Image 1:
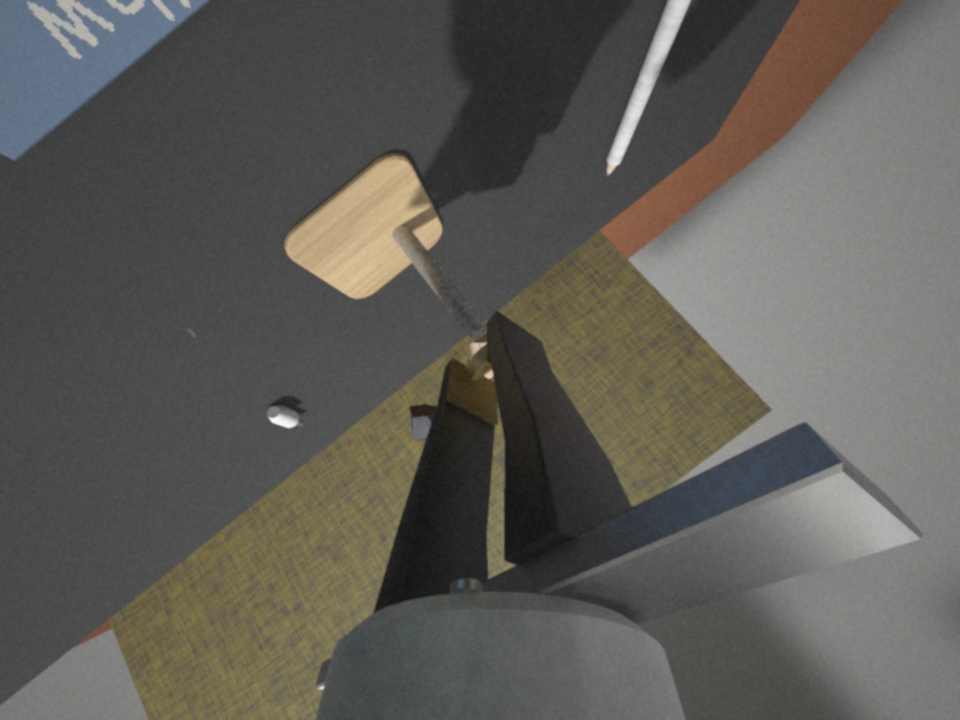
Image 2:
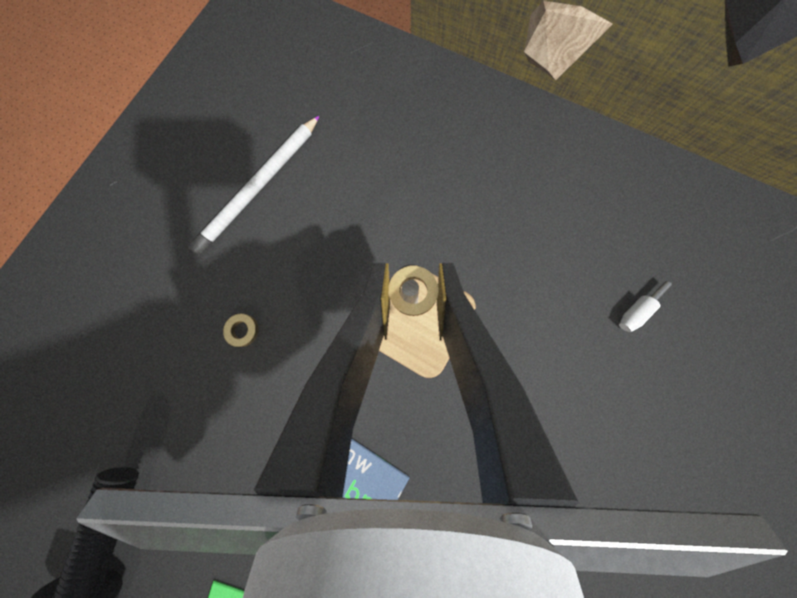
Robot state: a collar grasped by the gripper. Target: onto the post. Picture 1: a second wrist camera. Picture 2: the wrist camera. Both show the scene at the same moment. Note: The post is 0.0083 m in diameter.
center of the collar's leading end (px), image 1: (484, 352)
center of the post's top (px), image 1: (479, 332)
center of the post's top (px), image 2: (410, 287)
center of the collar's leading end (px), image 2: (413, 292)
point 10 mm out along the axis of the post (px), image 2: (410, 282)
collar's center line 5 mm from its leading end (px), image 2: (413, 290)
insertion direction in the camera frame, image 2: [0.05, 0.17, 0.98]
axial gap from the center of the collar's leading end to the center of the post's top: 8 mm
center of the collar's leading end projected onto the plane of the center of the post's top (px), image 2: (413, 296)
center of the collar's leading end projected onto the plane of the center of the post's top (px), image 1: (471, 336)
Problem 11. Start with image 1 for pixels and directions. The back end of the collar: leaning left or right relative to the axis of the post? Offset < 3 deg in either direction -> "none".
none
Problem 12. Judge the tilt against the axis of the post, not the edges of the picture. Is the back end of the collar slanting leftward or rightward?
It slants rightward.
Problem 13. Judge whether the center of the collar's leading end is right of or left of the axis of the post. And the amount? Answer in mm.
left, 3 mm
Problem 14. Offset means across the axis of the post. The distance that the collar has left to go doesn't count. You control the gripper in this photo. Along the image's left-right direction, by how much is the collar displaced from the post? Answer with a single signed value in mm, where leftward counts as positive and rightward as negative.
+3 mm
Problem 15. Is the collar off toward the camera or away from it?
toward
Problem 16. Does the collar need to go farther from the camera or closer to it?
Farther from the camera, by 3 mm.
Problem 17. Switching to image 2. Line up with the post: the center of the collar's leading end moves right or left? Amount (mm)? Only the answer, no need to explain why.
left, 1 mm
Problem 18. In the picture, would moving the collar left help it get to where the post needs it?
Yes
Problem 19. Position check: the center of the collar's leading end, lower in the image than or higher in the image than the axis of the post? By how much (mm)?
lower, 4 mm
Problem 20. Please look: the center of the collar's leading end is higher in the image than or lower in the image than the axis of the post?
lower
